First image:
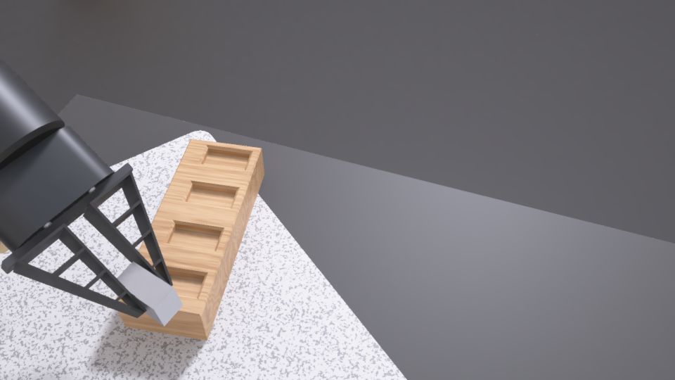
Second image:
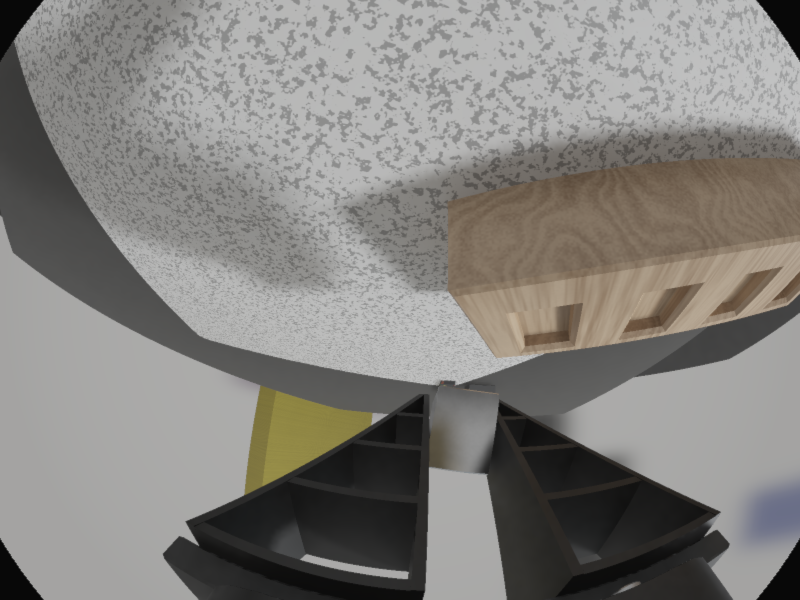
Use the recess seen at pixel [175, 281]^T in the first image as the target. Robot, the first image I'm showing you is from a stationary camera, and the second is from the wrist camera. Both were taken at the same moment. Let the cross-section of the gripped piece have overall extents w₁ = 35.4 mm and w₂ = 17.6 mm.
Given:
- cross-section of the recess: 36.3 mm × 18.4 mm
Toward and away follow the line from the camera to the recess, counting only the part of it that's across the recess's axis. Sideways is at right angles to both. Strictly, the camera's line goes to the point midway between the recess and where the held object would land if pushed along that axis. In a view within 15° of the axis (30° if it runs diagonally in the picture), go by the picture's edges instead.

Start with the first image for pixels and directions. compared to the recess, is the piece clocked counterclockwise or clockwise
clockwise

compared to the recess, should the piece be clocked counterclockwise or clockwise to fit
counterclockwise

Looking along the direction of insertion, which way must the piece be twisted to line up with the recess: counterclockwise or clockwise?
counterclockwise

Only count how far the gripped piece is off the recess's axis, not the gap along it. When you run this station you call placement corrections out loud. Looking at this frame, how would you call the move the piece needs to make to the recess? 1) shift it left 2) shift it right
2

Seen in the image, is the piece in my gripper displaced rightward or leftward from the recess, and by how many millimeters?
Leftward, 17 mm

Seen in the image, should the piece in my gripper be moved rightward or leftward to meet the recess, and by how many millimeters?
Rightward, 17 mm

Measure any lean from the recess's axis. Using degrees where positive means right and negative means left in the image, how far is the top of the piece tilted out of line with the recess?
-6°

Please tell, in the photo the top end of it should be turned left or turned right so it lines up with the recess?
right

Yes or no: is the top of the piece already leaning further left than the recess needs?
yes

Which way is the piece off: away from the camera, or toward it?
toward

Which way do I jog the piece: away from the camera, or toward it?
away

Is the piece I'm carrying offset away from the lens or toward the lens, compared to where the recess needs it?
It's offset toward the lens.

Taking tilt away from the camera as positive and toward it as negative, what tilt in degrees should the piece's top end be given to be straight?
+2°

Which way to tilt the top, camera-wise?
Away from the camera.

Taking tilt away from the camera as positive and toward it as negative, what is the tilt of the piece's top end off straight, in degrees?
-2°
